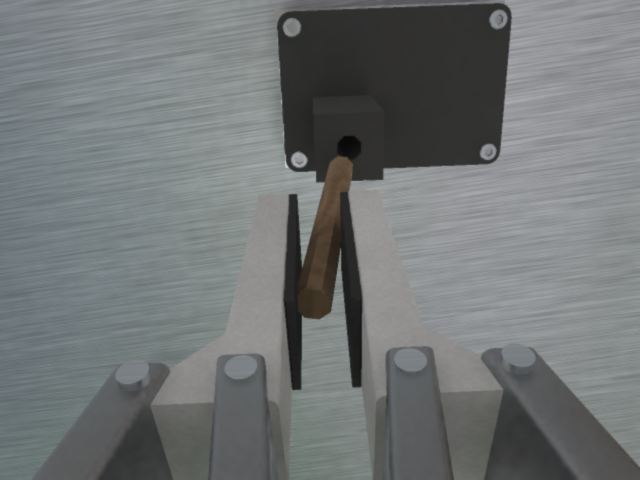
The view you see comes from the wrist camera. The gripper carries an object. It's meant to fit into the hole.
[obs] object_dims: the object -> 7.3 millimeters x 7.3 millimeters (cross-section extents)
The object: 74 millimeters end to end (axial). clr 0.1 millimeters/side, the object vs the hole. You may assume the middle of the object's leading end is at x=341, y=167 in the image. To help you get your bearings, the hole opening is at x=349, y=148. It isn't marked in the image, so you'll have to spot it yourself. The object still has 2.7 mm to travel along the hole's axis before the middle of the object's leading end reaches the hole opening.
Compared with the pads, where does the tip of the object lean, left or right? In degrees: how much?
7° right

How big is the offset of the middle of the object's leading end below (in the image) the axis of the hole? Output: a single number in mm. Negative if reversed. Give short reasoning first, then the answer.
Tip at x=341, y=167, hole at x=349, y=148
Gap along the axis ≈ 2.7 mm
Pushed straight in, it lands at x=340, y=165
Its miss has a component of 17.2 px toward the bottom of the picture
Scale that way ≈ 3.11 px/mm
Offset = 17.2 / 3.11 = 5.5 mm
=> 5.5

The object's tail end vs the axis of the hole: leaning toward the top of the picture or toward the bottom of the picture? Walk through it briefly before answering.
Tip at x=341, y=167
50 mm back along its center line: x=325, y=244
If it were straight, that would be at x=352, y=221
The difference has a component of 24.4 px toward the bottom of the picture
At about 4.04 px/mm, that's 24.4 / 4.04 = 6.0 mm
Its tail end leans asin(6.0 / 50) = 7° that way, so its tip points toward the top of the picture
=> Down

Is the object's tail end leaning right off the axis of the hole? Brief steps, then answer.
Tip at x=341, y=167
50 mm back along its center line: x=325, y=244
If it were straight, that would be at x=352, y=221
The difference has a component of 26.6 px left
At about 4.33 px/mm, that's 26.6 / 4.33 = 6.1 mm
Its tail end leans asin(6.1 / 50) = 7° that way, so its tip points right
=> No

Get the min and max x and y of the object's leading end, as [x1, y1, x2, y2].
[329, 156, 352, 178]

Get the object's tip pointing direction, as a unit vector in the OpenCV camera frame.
[0.10, -0.48, 0.87]

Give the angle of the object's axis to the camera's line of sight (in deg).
21
